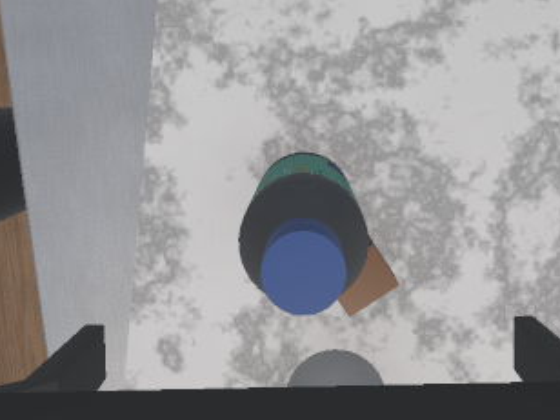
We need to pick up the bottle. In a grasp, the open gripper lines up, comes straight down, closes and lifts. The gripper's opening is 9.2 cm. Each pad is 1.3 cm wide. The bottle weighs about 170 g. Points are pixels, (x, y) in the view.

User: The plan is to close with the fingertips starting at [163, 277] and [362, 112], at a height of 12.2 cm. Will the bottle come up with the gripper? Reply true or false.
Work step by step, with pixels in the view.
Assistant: Way in: clear.
Between the pads: nothing. They close 0.6 cm to the side of it.
Answer: false
